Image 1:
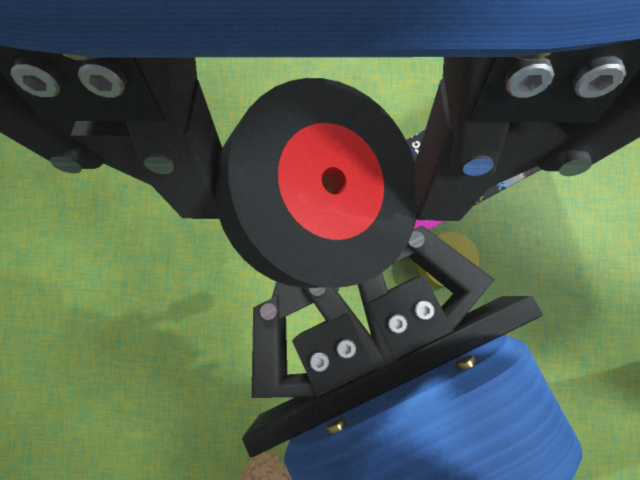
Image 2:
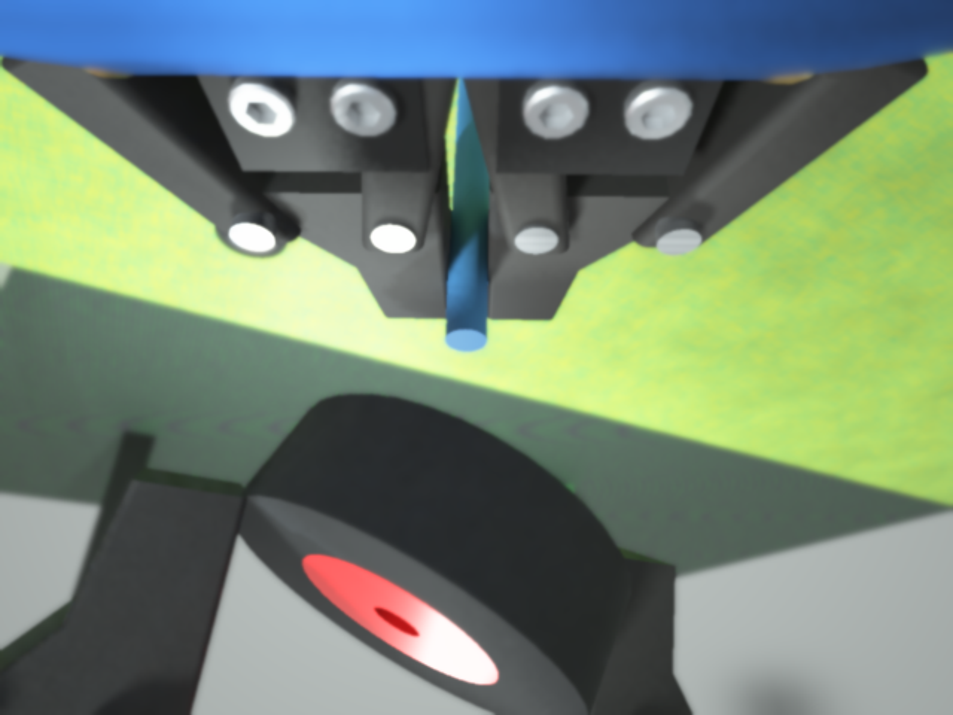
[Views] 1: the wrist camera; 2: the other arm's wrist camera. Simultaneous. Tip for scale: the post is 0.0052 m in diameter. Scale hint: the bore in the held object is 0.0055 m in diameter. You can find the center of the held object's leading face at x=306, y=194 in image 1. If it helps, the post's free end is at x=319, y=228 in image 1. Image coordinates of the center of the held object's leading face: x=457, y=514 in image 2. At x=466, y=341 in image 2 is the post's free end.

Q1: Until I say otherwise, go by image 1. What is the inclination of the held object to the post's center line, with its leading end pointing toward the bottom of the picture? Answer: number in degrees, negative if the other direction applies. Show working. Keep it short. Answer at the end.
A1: Leading end at x=306, y=194
10 mm back along its center line: x=326, y=184
If it were straight, that would be at x=303, y=186
The difference has a component of 2.5 px toward the top of the picture
At about 4.97 px/mm, that's 2.5 / 4.97 = 0.5 mm
Its tail end leans asin(0.5 / 10) = 3° that way, so its leading end points toward the bottom of the picture
=> 3
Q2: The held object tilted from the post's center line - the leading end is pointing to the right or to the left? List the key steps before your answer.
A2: Leading end at x=306, y=194
10 mm back along its center line: x=326, y=184
If it were straight, that would be at x=303, y=186
The difference has a component of 23.0 px to the right
At about 5.02 px/mm, that's 23.0 / 5.02 = 4.6 mm
Its tail end leans asin(4.6 / 10) = 27° that way, so its leading end points to the left
=> left
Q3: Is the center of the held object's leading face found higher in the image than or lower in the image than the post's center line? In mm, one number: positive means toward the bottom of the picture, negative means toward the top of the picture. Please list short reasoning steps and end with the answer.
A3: Leading end at x=306, y=194, post at x=319, y=228
Gap along the axis ≈ 19.5 mm
Pushed straight on, it lands at x=311, y=207
Its miss has a component of 21.2 px toward the top of the picture
Scale that way ≈ 3.71 px/mm
Offset = 21.2 / 3.71 = 5.7 mm
=> -5.7
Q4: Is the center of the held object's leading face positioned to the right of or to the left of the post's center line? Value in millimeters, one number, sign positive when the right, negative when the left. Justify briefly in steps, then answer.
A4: Leading end at x=306, y=194, post at x=319, y=228
Gap along the axis ≈ 19.5 mm
Pushed straight on, it lands at x=311, y=207
Its miss has a component of 8.1 px to the left
Scale that way ≈ 3.73 px/mm
Offset = 8.1 / 3.73 = 2.2 mm
=> -2.2
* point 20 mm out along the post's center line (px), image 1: x=316, y=220
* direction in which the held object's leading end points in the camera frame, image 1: [-0.43, 0.11, 0.90]
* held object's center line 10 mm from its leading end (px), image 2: x=413, y=592
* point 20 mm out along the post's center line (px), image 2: x=460, y=501
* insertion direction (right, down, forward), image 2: [0.02, -0.86, 0.51]
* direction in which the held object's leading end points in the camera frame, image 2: [0.45, -0.68, 0.58]
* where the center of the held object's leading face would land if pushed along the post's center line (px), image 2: x=462, y=365
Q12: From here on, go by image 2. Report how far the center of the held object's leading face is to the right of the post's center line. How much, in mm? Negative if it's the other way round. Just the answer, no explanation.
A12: -0.3
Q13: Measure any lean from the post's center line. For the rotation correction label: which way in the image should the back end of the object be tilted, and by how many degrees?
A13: Right, 26°
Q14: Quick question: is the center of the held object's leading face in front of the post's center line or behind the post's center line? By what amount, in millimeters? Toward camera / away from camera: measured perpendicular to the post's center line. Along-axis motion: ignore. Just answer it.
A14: behind, 6.1 mm
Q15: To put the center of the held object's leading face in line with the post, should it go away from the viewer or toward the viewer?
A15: toward
